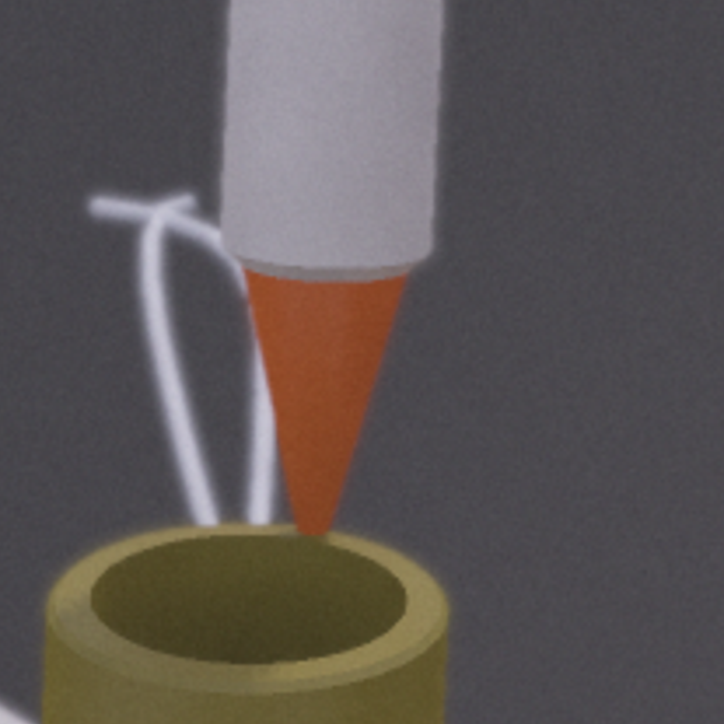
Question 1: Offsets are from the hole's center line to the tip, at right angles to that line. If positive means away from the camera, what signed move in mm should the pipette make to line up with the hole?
-9 mm
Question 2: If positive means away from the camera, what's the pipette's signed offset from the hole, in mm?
+9 mm
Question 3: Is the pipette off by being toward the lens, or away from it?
Away from the lens, 9 mm.
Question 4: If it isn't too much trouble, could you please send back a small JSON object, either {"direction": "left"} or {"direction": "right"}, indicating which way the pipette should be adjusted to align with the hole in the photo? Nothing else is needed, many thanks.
{"direction": "left"}
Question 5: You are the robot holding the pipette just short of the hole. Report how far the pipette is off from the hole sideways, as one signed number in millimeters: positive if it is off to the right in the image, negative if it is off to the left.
+3 mm
